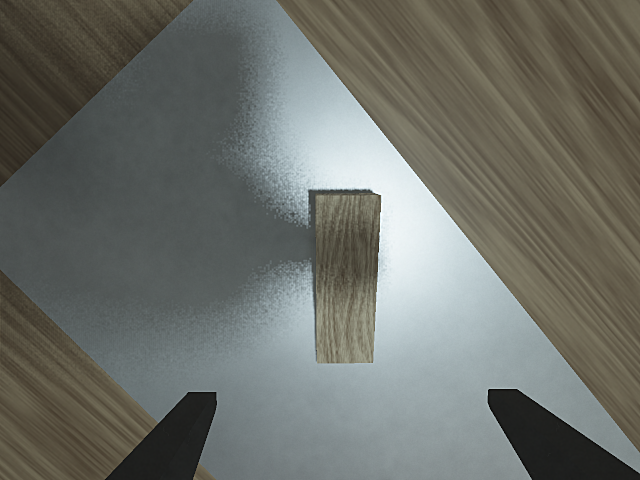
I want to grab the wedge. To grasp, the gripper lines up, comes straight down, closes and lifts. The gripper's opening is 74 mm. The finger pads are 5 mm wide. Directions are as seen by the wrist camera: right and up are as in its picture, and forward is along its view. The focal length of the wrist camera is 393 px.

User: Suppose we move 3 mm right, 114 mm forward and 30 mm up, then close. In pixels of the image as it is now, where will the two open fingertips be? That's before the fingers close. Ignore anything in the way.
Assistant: [276, 263] and [407, 262]

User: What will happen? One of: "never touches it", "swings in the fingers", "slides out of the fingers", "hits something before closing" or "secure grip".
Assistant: secure grip
